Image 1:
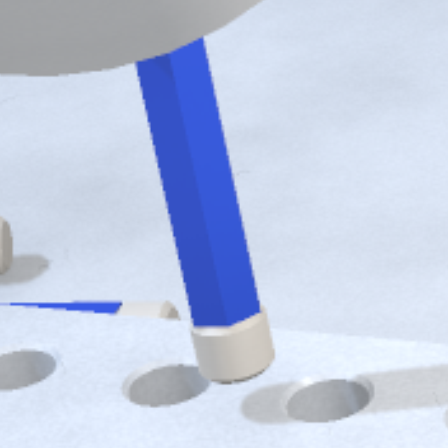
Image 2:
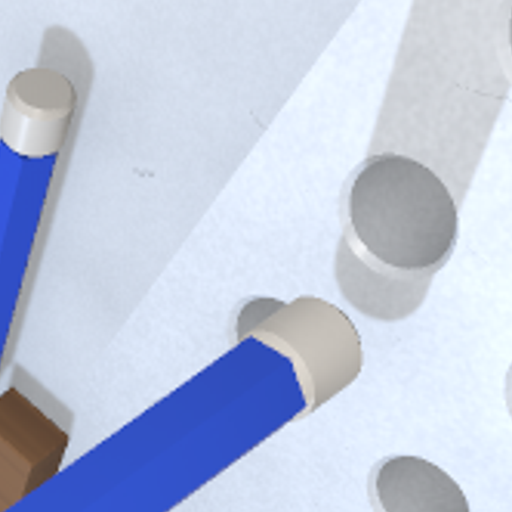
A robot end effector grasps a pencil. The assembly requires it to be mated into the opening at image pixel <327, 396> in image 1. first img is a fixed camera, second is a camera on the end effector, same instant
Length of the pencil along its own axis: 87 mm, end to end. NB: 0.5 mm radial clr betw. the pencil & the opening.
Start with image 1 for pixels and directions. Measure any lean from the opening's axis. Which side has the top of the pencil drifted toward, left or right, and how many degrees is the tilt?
Left, 3°
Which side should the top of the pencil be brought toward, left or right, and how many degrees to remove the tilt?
Right, 3°
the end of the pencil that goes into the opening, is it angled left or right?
right
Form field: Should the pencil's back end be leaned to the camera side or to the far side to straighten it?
The back end should be leaned 5° to the camera side.
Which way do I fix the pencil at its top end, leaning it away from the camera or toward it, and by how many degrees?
Toward the camera, 5°
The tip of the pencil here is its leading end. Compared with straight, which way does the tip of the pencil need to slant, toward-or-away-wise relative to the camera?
Away from the camera
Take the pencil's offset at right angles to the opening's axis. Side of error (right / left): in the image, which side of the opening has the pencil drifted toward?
Left
